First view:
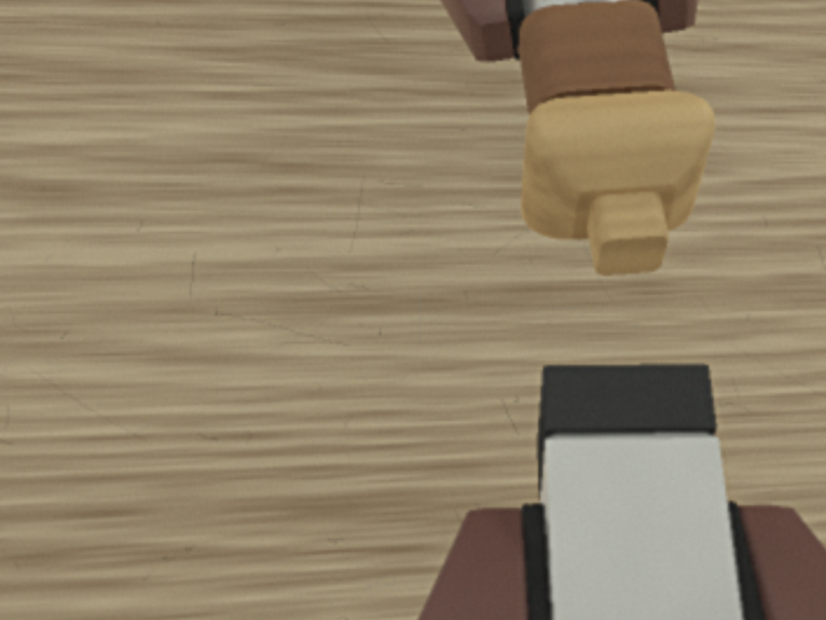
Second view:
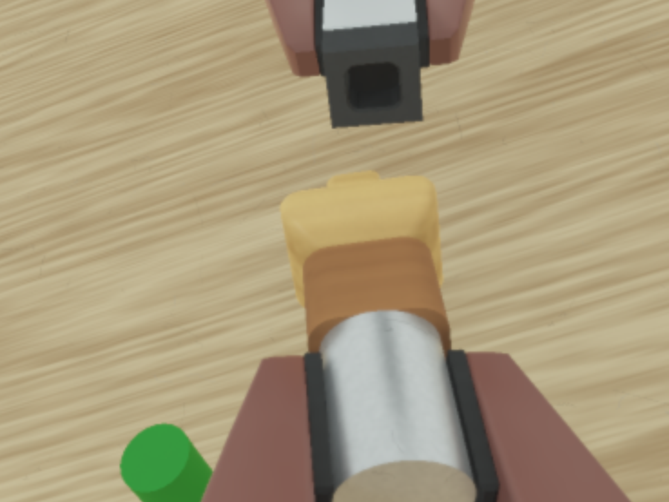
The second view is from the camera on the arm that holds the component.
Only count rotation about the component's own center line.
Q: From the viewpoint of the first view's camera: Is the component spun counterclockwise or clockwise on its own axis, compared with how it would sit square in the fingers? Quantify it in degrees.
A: 8° clockwise
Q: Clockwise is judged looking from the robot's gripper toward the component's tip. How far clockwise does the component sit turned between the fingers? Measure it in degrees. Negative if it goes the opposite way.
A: -8
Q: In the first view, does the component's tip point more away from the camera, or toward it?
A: Toward
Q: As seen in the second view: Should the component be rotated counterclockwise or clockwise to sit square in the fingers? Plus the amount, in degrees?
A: 8° clockwise
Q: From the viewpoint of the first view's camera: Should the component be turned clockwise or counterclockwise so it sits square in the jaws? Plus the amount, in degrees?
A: 8° counterclockwise
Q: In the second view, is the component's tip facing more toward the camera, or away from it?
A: Away
